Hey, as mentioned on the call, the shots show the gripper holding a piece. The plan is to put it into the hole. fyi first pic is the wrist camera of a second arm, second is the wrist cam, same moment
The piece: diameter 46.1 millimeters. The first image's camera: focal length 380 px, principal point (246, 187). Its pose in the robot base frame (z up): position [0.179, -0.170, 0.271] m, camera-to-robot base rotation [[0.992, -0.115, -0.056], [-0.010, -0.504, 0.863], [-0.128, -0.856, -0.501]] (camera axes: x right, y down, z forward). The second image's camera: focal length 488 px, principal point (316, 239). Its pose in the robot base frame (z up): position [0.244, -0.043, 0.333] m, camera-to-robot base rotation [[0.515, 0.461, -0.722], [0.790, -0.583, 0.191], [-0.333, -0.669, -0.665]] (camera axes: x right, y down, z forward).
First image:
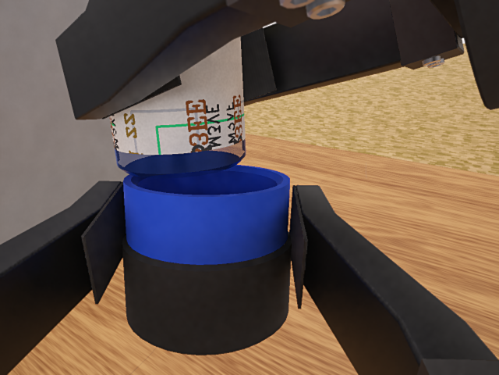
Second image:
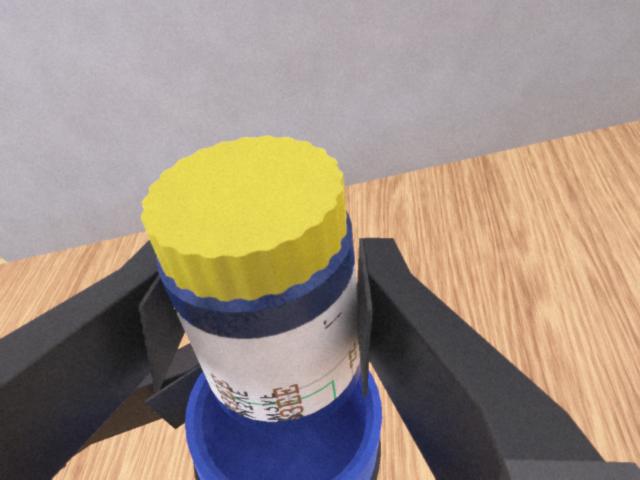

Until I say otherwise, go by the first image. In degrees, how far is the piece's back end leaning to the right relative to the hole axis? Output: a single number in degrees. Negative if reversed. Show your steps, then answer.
Leading end at (183, 162)
20 mm back along its center line: (178, 106)
If it were straight, that would be at (182, 106)
The difference has a component of 4.3 px to the left
At about 2.87 px/mm, that's 4.3 / 2.87 = 1.5 mm
Its back end leans asin(1.5 / 20) = 4° that way, so its leading end points to the right
Answer: -4
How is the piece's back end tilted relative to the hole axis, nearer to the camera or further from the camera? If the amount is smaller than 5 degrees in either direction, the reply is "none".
none
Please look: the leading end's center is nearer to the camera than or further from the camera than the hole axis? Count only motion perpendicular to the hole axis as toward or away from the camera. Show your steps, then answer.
The first image: leading end at (183, 162), hole at (208, 176)
The second image: leading end at (286, 363), hole at (284, 406)
Let g be the gap along the axis, d the offset away from the first image's camera, and s the offset to the right in the first image
s ≈ -8.9 mm
In the first image it looks 5.3 mm out along the axis: 0.98 g + 0.2 d + 0.01 s = 5.3
In the second image it looks 2.0 mm across the axis (right is positive): 0.84 d + 0.54 s = 2.0
Solving: g = 3.8 mm, d = 8.1 mm
Answer: further
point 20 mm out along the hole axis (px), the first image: (208, 119)
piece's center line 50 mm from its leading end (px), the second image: (256, 242)
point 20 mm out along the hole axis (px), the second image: (280, 367)
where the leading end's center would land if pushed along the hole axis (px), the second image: (287, 370)
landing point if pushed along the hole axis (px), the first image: (183, 172)
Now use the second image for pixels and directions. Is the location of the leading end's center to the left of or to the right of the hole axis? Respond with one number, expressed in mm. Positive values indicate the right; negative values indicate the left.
1.9
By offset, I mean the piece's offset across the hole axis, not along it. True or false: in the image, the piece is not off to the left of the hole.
True
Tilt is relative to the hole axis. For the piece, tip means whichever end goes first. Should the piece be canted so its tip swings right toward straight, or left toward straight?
Left
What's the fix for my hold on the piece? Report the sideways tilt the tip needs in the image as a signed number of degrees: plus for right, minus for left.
-6°
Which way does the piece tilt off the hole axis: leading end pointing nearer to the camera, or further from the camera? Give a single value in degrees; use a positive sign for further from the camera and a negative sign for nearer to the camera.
-1
